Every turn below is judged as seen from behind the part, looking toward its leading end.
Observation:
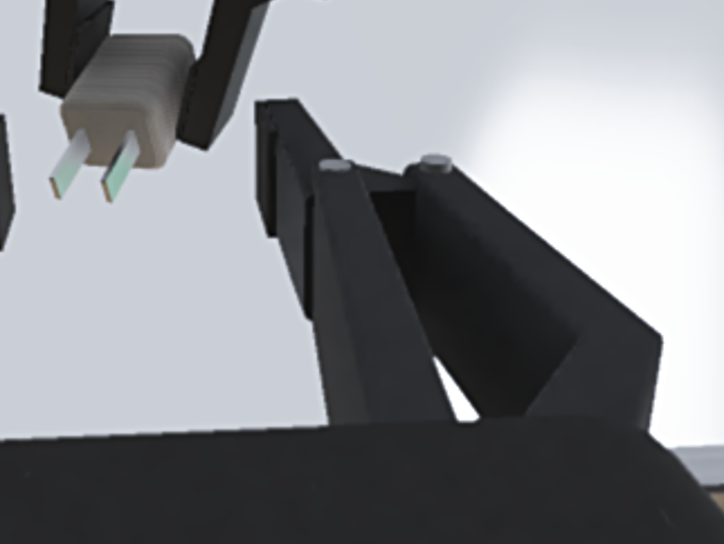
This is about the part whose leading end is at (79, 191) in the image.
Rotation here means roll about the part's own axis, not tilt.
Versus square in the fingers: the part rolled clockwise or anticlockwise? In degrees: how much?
Clockwise, 19 deg
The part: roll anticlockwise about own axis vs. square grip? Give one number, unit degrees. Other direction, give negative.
-19
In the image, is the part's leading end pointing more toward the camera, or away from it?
Toward
